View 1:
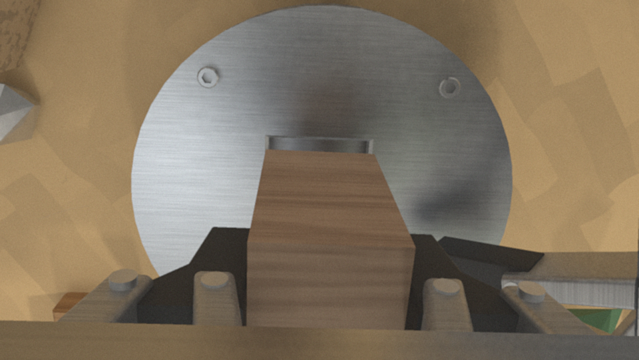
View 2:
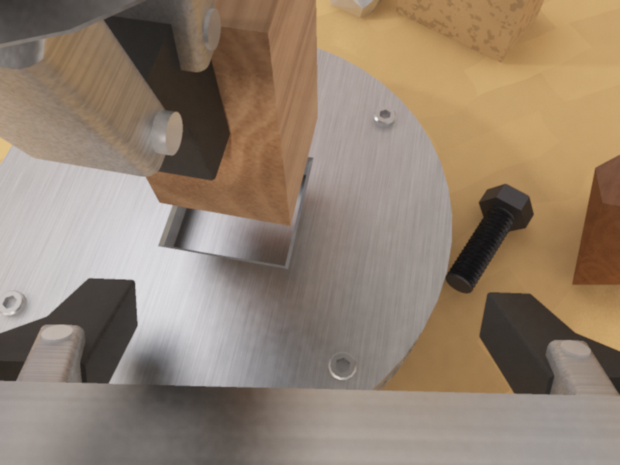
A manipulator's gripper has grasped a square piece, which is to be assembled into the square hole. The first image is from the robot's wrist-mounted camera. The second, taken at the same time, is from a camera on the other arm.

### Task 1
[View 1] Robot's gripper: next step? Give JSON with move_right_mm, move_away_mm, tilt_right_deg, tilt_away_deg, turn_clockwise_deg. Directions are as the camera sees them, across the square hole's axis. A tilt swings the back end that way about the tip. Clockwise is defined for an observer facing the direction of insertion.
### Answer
{"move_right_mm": 0.1, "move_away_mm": 3.2, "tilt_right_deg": -1, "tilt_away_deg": 0, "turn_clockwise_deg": -1}
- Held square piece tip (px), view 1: (317, 201)
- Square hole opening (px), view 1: (316, 187)
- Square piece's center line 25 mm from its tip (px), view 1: (320, 243)
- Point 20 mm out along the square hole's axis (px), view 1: (318, 213)
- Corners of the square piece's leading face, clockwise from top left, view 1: (265, 149), (374, 153), (364, 250), (263, 246)
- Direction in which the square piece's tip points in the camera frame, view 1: [-0.04, -0.35, 0.93]
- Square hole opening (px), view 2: (238, 200)
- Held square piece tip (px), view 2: (241, 158)
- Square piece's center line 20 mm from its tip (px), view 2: (228, 100)
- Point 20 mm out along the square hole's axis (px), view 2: (226, 154)
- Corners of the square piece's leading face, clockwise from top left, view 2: (198, 98), (317, 117), (290, 226), (159, 202)
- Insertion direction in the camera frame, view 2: [0.02, 0.46, 0.89]
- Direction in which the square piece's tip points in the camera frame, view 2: [0.02, 0.44, 0.90]
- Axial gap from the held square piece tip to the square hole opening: 19.0 mm
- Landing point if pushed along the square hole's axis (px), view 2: (251, 201)
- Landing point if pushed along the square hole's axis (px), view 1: (316, 177)
